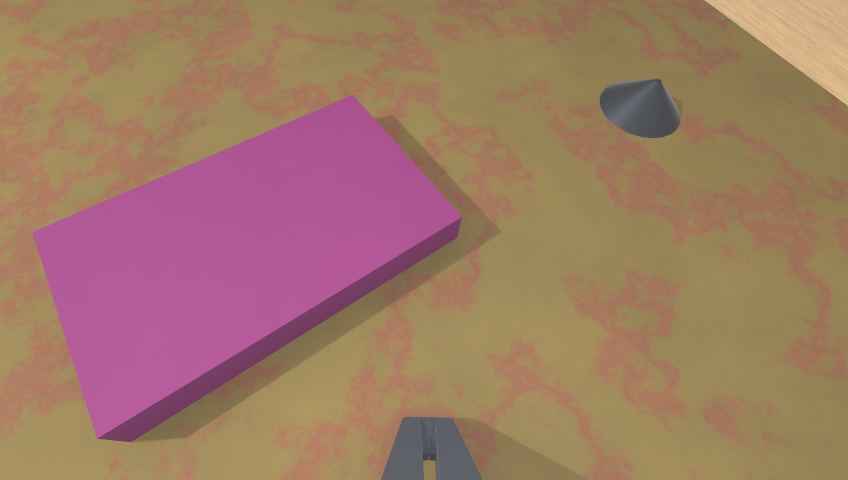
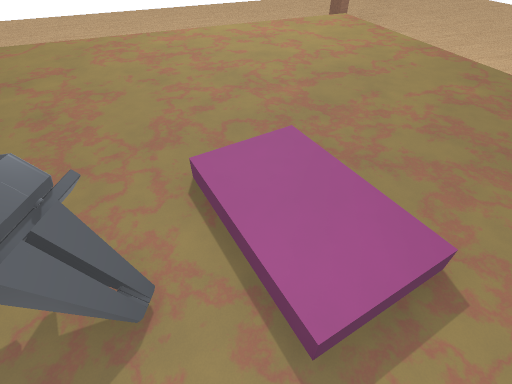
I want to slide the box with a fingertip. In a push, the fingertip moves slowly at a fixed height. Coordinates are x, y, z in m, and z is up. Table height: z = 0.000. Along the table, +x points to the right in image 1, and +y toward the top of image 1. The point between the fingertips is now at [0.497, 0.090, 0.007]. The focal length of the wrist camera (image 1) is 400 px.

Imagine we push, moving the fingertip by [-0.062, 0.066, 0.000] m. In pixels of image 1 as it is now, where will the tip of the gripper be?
[294, 265]

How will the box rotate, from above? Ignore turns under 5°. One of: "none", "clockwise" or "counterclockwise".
none
